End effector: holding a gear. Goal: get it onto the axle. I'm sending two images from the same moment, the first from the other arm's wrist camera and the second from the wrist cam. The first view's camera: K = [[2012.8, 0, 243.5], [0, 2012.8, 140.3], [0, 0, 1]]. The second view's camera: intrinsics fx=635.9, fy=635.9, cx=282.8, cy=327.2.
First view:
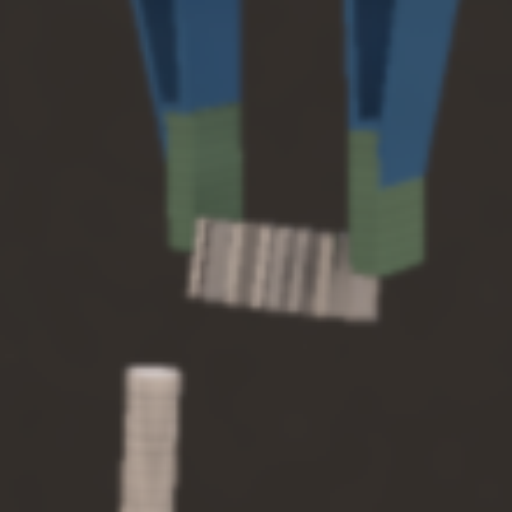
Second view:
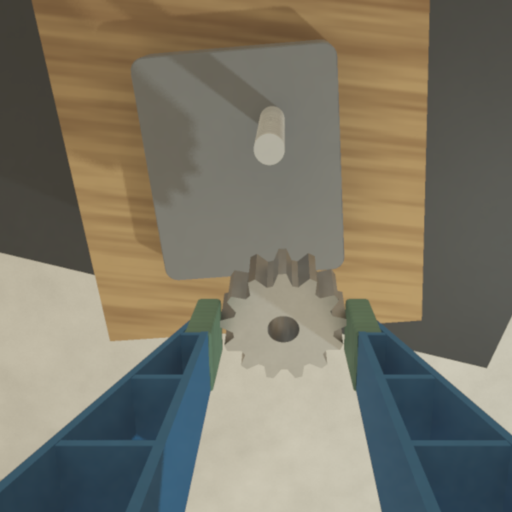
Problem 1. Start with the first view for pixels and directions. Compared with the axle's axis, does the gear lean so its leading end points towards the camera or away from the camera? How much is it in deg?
Towards, 6°

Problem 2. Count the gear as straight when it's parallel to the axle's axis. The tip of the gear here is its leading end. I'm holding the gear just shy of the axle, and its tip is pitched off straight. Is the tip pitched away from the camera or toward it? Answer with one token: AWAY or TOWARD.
TOWARD

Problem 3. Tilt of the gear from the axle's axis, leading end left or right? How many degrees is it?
Left, 4°

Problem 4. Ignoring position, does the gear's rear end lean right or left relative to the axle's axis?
Right

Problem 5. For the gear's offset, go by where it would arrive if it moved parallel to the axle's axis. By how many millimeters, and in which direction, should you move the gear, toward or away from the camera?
35.3 mm toward the camera

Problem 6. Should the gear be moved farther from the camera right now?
No
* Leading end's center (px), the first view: x=282, y=306
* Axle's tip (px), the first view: x=154, y=372
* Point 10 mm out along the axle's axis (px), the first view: x=157, y=311
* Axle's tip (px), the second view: x=269, y=149
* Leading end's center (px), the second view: x=283, y=301
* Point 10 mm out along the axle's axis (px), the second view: x=268, y=157
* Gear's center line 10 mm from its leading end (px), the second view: x=283, y=321
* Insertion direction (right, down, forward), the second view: [0.00, -0.46, 0.89]
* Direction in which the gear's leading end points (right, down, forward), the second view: [0.00, -0.56, 0.83]
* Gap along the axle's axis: 6.6 mm
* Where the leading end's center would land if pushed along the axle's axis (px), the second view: x=283, y=292
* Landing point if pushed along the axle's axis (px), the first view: x=280, y=343

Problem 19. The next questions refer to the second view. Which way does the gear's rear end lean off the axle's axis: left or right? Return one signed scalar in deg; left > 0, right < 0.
0
